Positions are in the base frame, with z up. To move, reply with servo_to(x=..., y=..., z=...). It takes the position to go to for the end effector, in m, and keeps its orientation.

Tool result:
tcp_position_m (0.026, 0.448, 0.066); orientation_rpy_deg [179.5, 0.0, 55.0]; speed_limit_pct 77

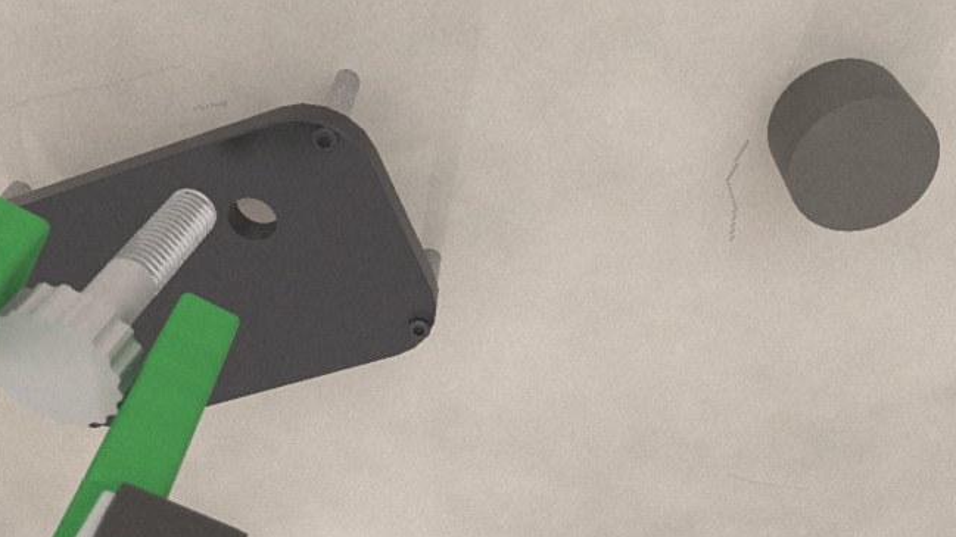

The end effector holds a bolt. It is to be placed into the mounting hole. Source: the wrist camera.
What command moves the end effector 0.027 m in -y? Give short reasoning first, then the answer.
Now at (0.026, 0.448, 0.066)
Move by (0.000, -0.027, 0.000)
x: 0.026 + 0.000 = 0.026
y: 0.448 - 0.027 = 0.421
z: 0.066 + 0.000 = 0.066
Answer: servo_to(x=0.026, y=0.421, z=0.066)
